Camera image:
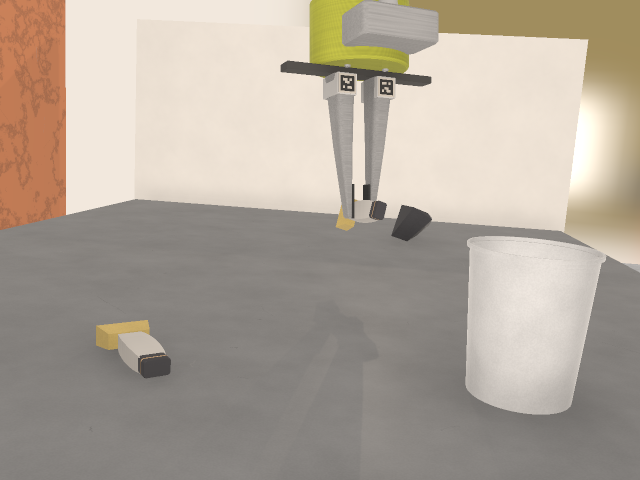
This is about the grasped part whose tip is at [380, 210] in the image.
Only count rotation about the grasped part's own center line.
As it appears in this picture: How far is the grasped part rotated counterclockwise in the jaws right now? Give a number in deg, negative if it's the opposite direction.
-17

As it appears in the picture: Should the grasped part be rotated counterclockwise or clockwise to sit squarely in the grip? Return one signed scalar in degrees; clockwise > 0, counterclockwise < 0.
-17

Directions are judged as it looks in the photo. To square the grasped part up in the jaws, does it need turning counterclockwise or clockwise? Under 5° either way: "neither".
Counterclockwise

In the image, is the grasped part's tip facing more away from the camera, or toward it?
Toward

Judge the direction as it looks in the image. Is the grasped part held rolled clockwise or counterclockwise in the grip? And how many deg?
Clockwise, 17°
